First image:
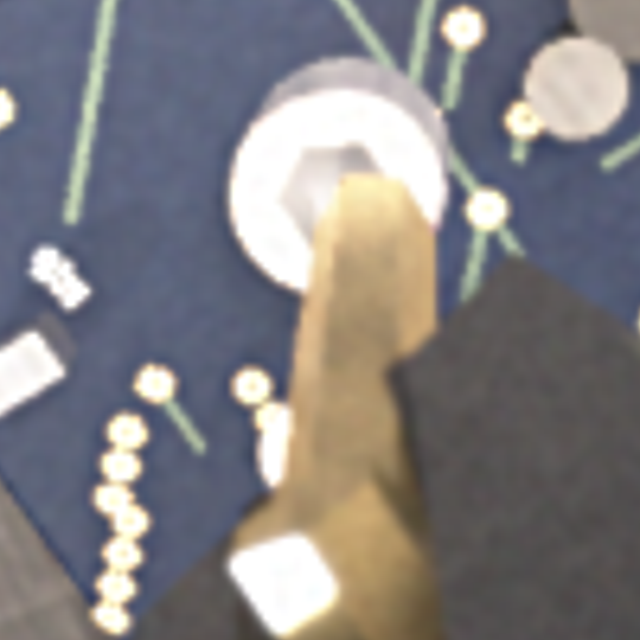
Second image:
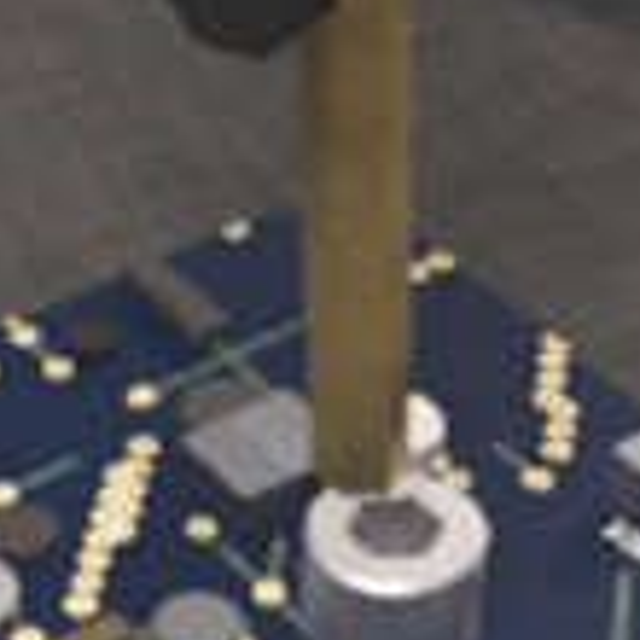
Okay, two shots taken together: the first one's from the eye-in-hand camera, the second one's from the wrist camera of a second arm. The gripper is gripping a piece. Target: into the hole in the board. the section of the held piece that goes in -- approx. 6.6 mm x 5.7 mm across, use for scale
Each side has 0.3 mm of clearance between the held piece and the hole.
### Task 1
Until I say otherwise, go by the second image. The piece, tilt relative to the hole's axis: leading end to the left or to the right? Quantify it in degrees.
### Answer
right, 3 degrees

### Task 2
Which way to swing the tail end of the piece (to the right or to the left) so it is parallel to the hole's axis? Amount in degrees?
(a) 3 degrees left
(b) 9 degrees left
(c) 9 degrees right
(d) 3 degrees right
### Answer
d

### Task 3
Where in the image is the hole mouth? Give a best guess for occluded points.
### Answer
[395, 527]

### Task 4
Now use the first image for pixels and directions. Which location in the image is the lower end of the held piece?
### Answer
[373, 224]

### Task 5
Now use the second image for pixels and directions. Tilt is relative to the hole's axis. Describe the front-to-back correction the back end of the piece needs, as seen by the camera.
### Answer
Leaning away from the camera

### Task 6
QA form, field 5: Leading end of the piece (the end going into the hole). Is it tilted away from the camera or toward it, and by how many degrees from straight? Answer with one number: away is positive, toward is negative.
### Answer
2°

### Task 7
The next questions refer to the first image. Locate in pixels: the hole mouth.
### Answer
[336, 196]

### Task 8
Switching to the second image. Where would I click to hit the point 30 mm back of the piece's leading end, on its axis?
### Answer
[353, 103]

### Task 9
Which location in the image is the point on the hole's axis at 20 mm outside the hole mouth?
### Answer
[410, 294]

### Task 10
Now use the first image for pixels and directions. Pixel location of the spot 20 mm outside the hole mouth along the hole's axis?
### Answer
[303, 298]

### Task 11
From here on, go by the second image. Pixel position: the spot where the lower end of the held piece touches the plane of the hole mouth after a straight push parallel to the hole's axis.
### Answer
[358, 525]

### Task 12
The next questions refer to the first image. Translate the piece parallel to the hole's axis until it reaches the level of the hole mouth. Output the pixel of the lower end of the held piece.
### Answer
[379, 201]

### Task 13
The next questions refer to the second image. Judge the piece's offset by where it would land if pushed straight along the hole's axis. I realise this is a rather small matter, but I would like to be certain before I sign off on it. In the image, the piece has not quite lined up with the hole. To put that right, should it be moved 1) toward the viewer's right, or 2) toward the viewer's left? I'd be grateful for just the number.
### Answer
1

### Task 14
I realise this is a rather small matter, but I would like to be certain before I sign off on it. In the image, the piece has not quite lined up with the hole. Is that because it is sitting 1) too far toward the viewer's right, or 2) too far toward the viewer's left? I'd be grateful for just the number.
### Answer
2

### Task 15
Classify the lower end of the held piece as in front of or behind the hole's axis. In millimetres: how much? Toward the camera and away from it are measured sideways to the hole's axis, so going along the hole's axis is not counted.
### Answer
0.0 mm

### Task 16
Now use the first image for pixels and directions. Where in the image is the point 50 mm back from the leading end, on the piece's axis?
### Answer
[353, 543]

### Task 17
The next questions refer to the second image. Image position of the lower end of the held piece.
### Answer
[361, 470]

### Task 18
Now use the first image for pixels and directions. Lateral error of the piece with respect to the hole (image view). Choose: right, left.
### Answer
Right

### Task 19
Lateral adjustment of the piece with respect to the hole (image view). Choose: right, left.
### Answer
Left

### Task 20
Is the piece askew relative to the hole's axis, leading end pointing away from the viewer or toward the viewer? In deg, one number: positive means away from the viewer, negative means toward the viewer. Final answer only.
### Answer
3

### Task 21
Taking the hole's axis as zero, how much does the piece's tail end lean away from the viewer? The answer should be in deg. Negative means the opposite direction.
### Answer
-3
